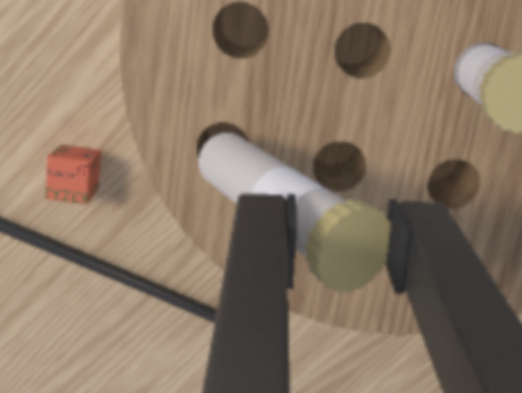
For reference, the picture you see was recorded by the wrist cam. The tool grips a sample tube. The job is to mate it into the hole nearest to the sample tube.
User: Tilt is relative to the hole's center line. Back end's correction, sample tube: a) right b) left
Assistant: b
